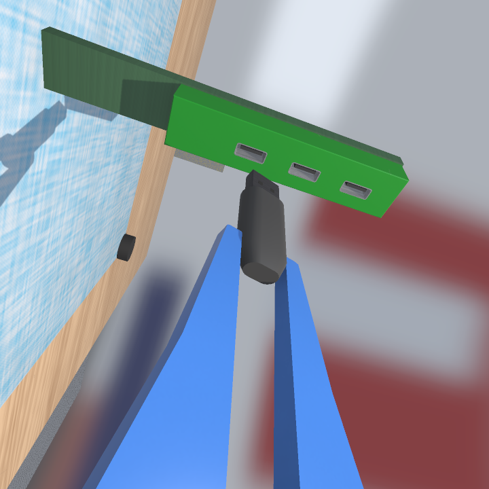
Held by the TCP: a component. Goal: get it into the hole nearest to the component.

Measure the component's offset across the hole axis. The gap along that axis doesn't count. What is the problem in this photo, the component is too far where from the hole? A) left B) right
B
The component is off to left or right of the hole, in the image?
Right
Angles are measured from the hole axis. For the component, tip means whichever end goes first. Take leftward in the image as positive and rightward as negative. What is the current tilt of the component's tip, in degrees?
2.6°
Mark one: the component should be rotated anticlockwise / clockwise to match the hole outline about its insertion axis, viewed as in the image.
anticlockwise
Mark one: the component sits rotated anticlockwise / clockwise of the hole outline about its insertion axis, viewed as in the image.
clockwise
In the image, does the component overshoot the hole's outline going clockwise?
Yes.
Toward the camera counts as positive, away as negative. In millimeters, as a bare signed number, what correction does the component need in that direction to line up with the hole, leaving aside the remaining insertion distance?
-2
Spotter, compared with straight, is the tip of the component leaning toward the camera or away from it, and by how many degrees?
Toward the camera, 2.8°
